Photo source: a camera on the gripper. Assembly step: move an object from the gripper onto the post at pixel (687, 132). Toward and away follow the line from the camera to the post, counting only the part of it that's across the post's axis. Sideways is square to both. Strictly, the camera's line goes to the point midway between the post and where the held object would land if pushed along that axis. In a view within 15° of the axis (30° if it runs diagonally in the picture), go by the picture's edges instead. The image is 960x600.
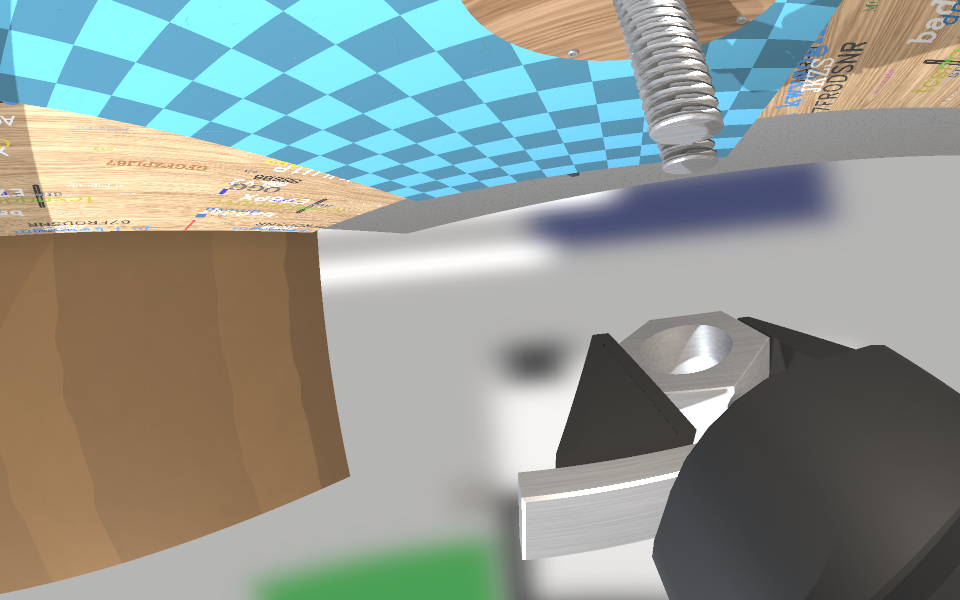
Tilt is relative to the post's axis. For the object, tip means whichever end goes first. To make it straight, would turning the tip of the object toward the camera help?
No

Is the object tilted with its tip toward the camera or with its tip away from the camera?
It's tilted 18° with its tip toward the camera.

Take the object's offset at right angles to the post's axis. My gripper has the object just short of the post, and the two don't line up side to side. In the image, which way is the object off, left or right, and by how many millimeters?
Left, 7.9 mm

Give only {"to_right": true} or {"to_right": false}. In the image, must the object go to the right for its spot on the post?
{"to_right": true}

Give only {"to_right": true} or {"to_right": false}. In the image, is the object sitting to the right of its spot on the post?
{"to_right": false}

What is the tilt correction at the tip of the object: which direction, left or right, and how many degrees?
Right, 3°

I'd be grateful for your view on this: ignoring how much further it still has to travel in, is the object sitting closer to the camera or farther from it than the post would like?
closer

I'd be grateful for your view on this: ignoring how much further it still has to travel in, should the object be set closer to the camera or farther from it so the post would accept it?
farther
